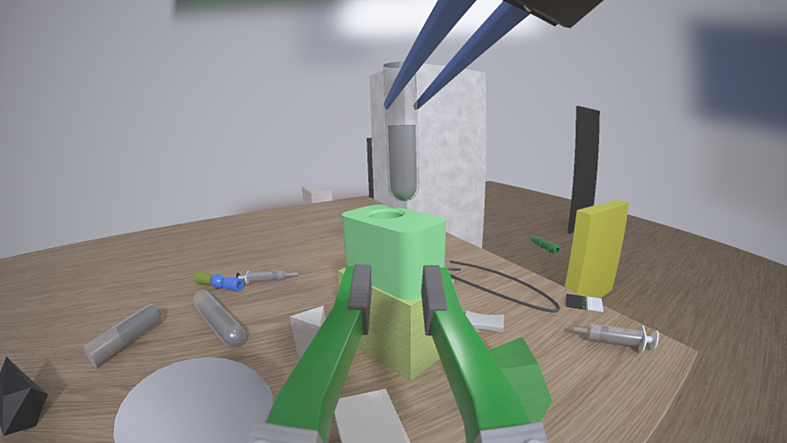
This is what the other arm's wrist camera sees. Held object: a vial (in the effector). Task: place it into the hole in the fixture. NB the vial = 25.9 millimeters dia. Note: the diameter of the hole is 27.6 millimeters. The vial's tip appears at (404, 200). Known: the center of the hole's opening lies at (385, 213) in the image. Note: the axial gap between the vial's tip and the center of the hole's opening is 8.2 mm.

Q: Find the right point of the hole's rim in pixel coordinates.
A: (402, 213)

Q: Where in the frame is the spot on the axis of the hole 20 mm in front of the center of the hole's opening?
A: (384, 189)

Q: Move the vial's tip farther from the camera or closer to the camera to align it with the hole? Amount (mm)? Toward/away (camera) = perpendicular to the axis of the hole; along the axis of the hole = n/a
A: Can't tell exactly from this view: probably between 11 mm closer and 2 mm farther. I'd look again from closer, or from another side.

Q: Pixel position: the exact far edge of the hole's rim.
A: (386, 209)

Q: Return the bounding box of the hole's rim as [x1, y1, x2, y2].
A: [368, 209, 402, 218]

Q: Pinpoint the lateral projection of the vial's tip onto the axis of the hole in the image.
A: (385, 203)

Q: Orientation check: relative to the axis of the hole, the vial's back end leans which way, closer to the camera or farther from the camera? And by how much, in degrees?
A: farther, 1°

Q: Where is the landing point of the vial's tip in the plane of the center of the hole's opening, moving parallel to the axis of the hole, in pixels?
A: (404, 210)

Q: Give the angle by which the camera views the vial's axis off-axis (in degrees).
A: 78°

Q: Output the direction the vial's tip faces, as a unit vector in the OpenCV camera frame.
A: [0.04, 0.96, 0.28]
